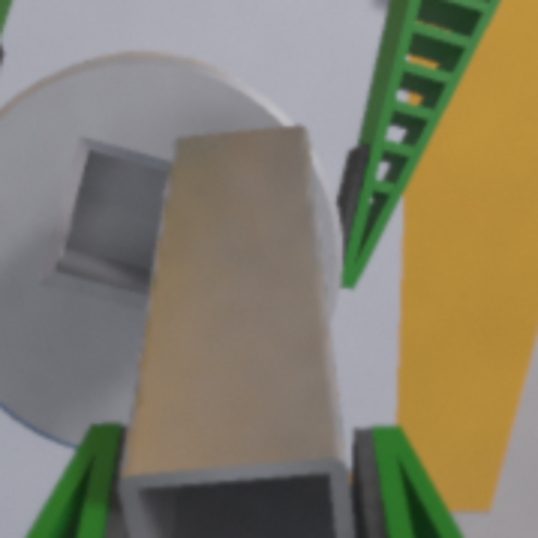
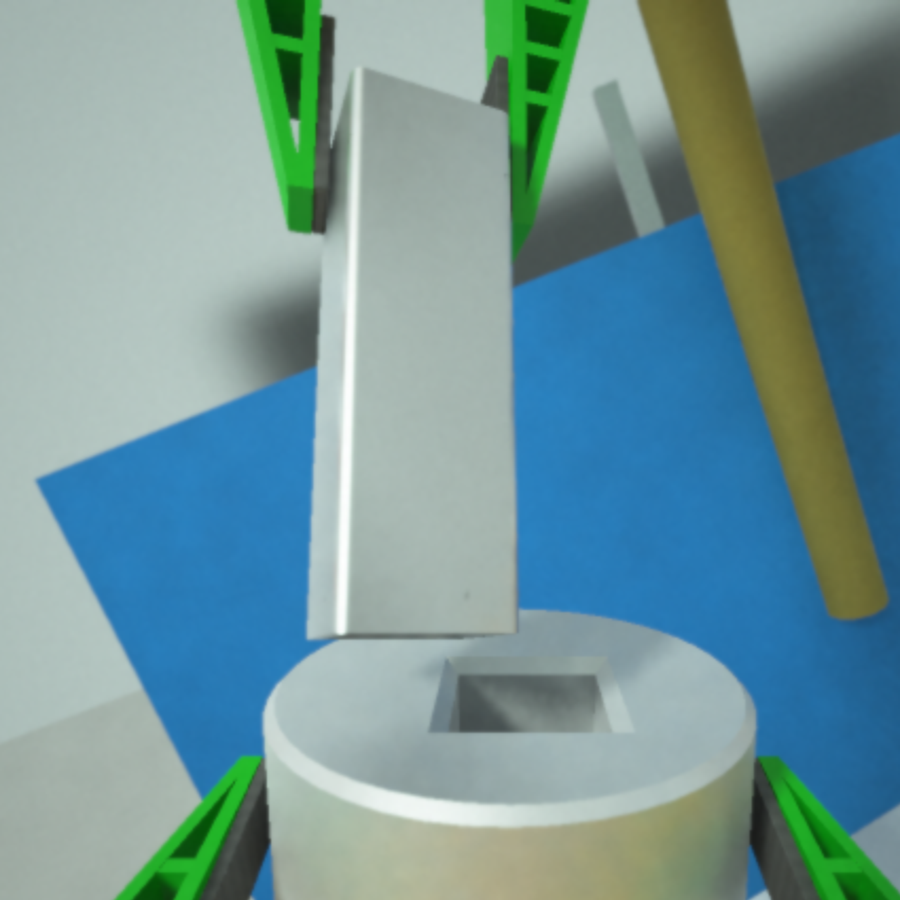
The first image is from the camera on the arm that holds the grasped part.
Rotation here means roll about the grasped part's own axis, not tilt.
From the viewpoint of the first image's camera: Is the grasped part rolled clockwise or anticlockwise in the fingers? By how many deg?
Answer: 6.9° anticlockwise

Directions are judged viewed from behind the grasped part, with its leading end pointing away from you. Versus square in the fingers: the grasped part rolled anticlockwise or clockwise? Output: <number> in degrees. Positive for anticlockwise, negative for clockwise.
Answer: +6.9

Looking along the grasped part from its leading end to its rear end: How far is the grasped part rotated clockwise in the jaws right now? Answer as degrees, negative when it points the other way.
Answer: +6.9

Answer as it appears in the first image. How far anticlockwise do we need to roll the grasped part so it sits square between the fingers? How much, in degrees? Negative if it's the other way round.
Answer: -6.9
